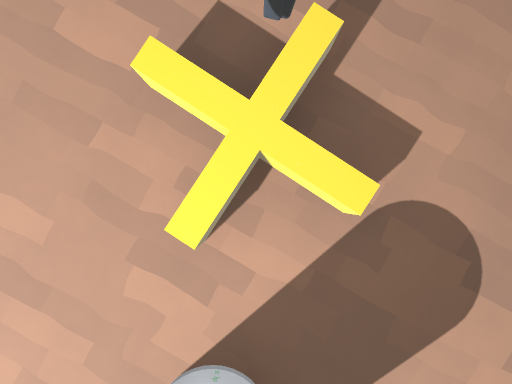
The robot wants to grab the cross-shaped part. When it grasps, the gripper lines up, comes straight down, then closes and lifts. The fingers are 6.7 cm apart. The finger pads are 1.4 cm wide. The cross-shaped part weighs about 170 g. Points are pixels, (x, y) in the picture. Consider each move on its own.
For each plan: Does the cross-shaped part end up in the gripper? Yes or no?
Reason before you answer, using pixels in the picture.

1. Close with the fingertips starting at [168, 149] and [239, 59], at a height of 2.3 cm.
Way in: clear.
The fingers overlap it by 1.2 cm from their tips.
Width at the pads: 2.1 cm
Once gripped, the pads press on it head-on.
Weight: about 170 g
Center of mass: [254, 131], 3.2 cm horizontally from the middle of where it's gripped
The pads can hold that.
Answer: Yes

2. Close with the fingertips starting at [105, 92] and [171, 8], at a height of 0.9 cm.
Way in: clear.
Between the pads: nothing. They close 0.7 cm to the side of it.
Answer: No

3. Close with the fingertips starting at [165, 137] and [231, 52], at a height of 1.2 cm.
Way in: clear.
The fingers overlap it by 2.3 cm from their tips.
Width at the pads: 2.0 cm
Once gripped, the pads press on it head-on.
Weight: about 170 g
Center of mass: [254, 131], 4.2 cm horizontally from the middle of where it's gripped
The pads can hold that.
Answer: Yes

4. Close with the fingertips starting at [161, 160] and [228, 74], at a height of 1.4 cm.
Way in: clear.
The fingers overlap it by 2.1 cm from their tips.
Width at the pads: 2.2 cm
Once gripped, the pads press on it head-on.
Weight: about 170 g
Center of mass: [254, 131], 3.5 cm horizontally from the middle of where it's gripped
The pads can hold that.
Answer: Yes

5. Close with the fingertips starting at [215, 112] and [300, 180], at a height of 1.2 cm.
Way in: a finger hits the cross-shaped part at [314, 185].
Answer: No
